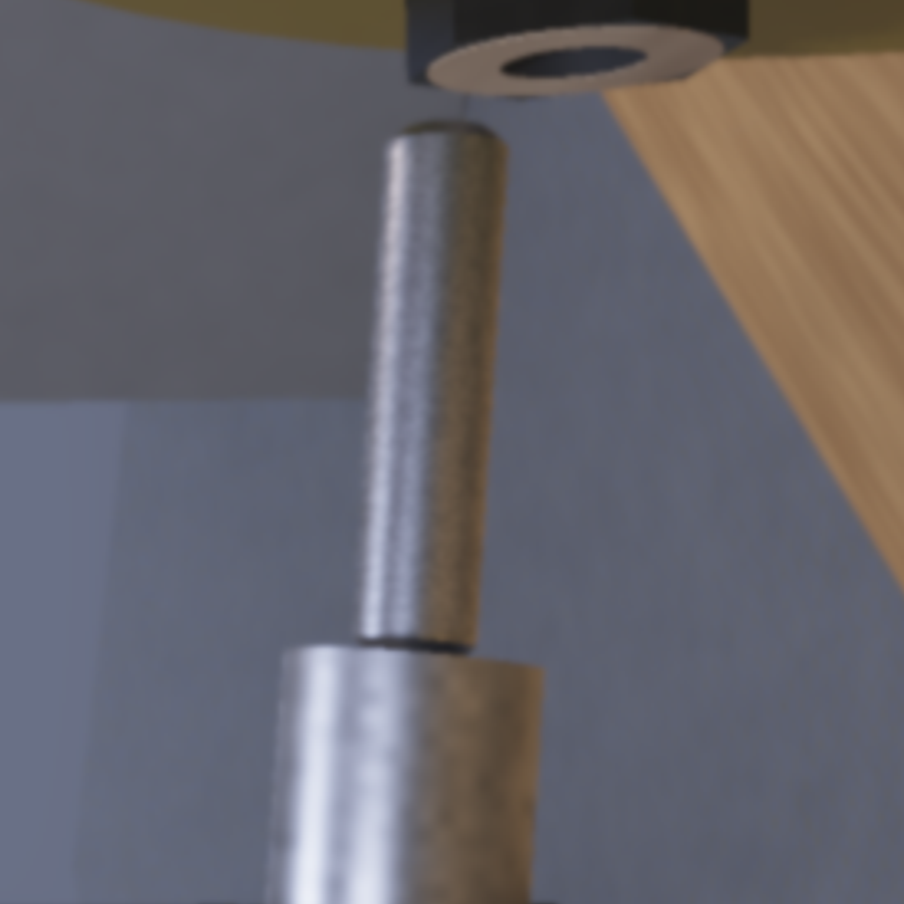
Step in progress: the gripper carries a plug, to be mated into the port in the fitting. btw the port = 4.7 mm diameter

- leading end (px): [448, 130]
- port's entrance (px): [572, 62]
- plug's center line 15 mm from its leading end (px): [418, 570]
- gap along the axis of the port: 2.3 mm
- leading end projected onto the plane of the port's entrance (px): [446, 64]
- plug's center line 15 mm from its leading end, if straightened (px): [460, 573]
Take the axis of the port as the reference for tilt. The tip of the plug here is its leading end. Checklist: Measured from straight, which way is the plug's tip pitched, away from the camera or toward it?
The tip is pitched 3° away from the camera.
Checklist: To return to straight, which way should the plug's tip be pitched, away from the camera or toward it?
The tip should be pitched 3° toward the camera.
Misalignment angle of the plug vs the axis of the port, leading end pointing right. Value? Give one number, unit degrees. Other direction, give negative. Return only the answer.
5
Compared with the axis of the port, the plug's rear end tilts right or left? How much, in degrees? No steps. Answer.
5° left
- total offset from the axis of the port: 4.2 mm
